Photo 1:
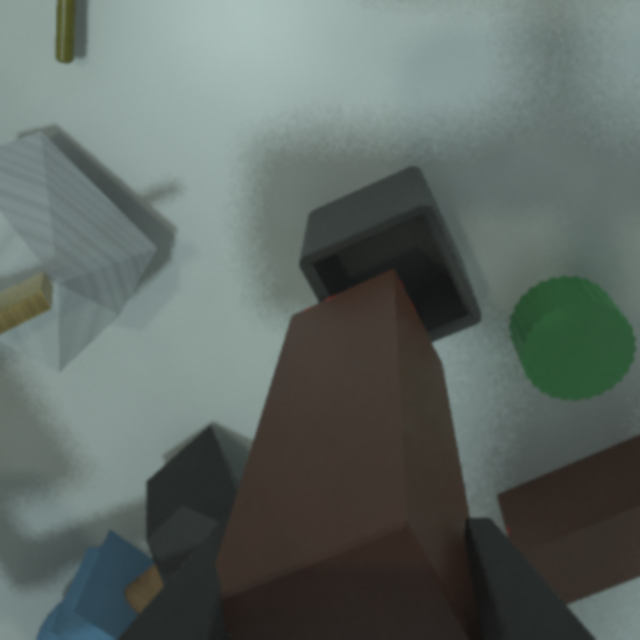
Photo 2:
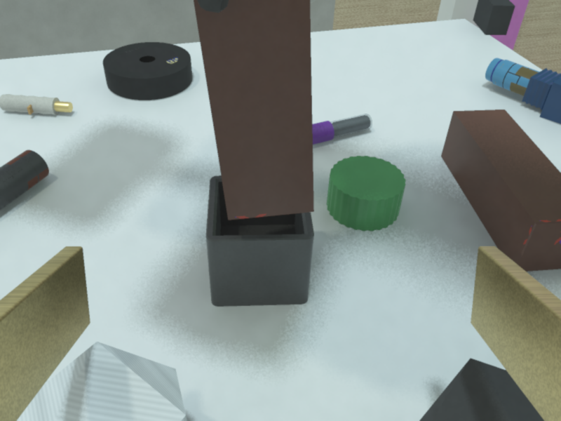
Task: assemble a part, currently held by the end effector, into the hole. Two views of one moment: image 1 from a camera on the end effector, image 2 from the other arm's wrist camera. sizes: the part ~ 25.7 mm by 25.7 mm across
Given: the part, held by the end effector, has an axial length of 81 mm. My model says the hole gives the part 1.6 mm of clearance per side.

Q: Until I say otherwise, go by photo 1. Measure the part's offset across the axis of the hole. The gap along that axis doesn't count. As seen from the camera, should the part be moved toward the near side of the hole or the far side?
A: near
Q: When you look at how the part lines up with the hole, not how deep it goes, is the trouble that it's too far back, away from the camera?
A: Yes
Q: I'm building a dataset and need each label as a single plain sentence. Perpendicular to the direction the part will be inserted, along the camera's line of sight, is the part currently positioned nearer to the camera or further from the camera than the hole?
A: It is positioned further from the camera.
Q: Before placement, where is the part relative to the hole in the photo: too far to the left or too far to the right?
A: It's too far to the left.
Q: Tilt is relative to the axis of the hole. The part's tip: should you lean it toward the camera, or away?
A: toward
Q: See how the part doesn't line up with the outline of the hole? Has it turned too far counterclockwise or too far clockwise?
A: counterclockwise
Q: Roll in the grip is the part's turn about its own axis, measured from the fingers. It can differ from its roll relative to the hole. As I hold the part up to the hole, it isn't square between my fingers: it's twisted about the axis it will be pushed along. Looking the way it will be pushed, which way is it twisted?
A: Counterclockwise
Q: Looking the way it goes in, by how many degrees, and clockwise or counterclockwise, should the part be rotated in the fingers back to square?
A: It should be rotated 27° clockwise back to square.
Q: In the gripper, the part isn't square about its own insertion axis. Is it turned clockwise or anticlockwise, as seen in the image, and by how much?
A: anticlockwise, 27°
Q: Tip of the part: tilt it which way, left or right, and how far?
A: 2° to the left
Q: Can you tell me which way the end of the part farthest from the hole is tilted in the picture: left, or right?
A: Left
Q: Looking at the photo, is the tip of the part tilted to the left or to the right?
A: To the right.
